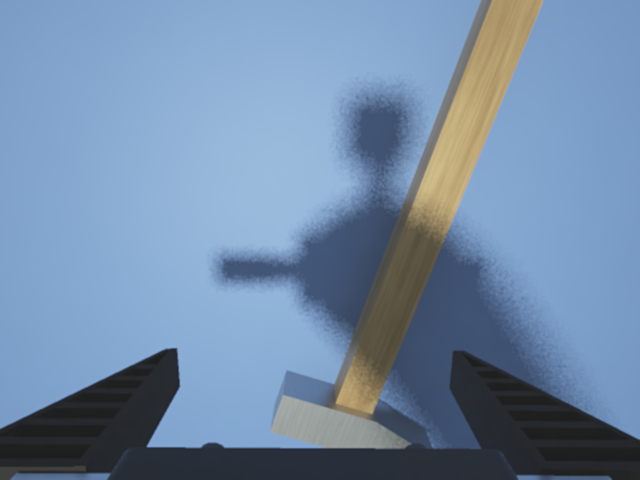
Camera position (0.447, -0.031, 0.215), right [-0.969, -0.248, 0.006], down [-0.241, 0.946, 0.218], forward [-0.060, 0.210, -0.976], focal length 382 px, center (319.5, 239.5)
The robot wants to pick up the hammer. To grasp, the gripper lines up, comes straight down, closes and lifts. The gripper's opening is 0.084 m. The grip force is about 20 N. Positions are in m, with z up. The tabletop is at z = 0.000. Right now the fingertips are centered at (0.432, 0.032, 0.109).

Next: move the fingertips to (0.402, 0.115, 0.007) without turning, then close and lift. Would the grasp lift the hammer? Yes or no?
Yes

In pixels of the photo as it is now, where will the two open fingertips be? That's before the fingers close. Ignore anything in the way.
(261, 405) and (397, 406)

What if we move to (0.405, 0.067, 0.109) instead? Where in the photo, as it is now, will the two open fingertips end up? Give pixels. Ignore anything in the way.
(240, 477) and (493, 478)

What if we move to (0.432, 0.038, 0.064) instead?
(213, 322) and (411, 323)

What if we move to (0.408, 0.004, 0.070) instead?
(285, 266) and (496, 268)

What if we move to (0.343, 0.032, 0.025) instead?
(398, 319) and (554, 320)
